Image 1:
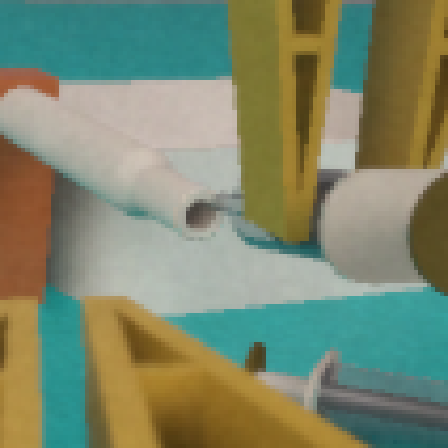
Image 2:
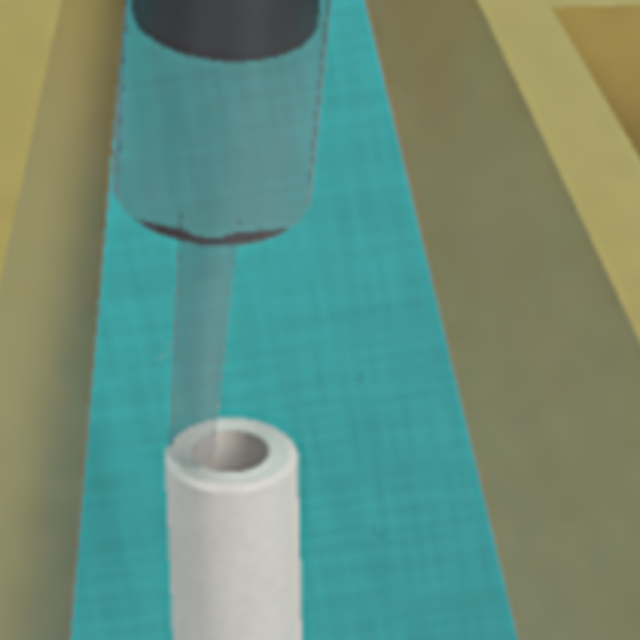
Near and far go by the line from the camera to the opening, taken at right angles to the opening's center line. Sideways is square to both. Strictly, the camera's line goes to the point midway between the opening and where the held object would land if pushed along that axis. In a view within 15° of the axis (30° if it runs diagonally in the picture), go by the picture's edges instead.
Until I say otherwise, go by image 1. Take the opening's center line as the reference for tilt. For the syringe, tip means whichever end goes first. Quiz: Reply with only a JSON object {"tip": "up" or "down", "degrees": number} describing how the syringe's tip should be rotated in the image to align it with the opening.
{"tip": "up", "degrees": 6.7}
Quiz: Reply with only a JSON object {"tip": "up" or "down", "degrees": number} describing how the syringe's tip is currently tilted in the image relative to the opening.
{"tip": "down", "degrees": 6.7}
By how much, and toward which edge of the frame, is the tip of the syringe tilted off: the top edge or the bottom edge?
6.7° toward the bottom edge
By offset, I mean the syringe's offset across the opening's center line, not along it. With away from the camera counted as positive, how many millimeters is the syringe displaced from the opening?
1 mm
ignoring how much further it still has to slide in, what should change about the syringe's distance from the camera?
make it closer
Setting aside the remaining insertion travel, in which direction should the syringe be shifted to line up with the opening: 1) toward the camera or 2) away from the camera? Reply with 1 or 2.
1
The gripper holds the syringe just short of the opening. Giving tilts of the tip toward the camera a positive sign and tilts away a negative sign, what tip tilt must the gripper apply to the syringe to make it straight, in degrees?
+9.5°
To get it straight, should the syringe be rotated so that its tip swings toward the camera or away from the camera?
Toward the camera
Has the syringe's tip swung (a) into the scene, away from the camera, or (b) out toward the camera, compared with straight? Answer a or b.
a
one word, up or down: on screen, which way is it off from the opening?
up
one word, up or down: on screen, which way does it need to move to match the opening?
down
